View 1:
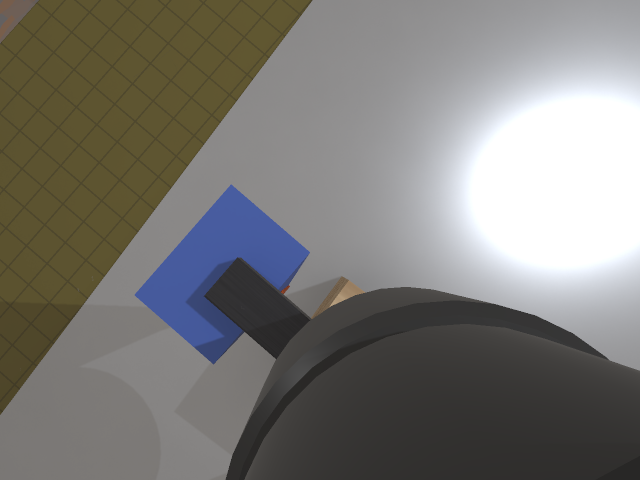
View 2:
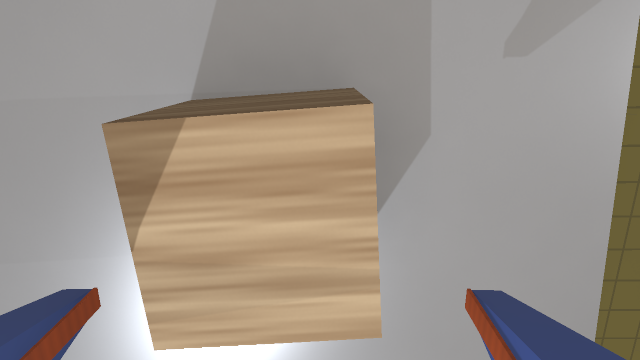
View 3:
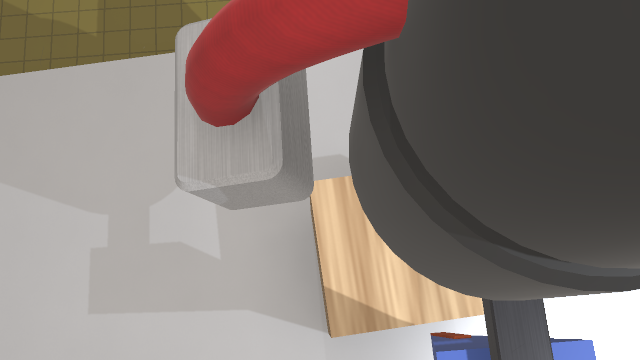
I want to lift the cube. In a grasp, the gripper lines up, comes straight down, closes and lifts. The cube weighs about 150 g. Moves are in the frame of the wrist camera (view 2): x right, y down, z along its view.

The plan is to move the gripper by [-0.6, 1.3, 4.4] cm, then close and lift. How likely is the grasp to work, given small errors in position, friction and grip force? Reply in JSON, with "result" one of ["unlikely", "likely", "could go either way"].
{"result": "could go either way"}
